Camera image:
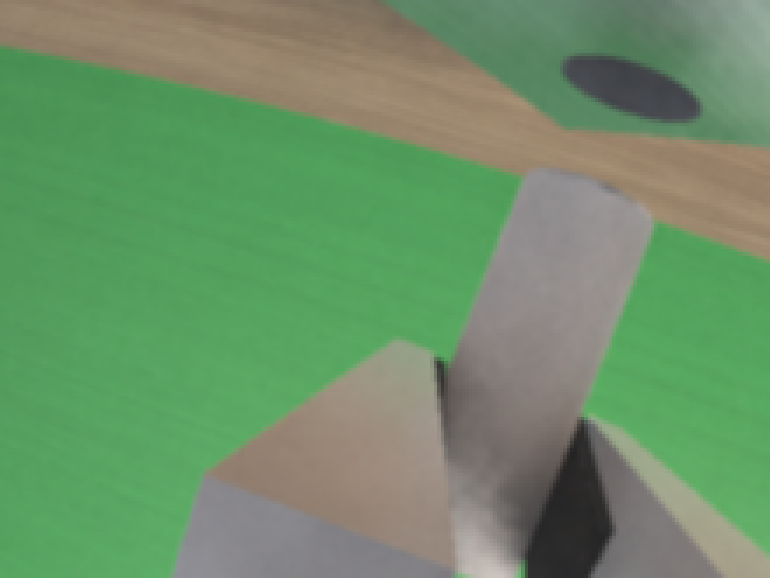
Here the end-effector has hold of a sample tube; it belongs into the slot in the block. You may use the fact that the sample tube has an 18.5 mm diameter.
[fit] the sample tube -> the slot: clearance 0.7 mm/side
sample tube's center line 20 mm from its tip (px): x=537, y=332

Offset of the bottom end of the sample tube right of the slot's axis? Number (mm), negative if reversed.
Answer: -0.4

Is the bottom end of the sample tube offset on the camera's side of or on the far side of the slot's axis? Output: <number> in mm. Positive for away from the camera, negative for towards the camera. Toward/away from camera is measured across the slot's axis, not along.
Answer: 2.1

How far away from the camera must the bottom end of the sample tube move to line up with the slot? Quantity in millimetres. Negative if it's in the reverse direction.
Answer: -2.1
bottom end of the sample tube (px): x=591, y=195
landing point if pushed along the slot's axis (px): x=626, y=93

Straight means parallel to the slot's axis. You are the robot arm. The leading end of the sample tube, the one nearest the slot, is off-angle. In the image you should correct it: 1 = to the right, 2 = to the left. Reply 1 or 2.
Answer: 2

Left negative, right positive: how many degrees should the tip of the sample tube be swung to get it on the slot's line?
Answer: -2°
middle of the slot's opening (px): x=631, y=89
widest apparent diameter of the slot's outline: 148 px
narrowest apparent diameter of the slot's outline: 52 px
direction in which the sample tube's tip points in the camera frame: [0.37, -0.93, -0.06]
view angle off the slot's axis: 69 degrees
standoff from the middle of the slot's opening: 15.5 mm
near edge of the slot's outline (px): x=640, y=63
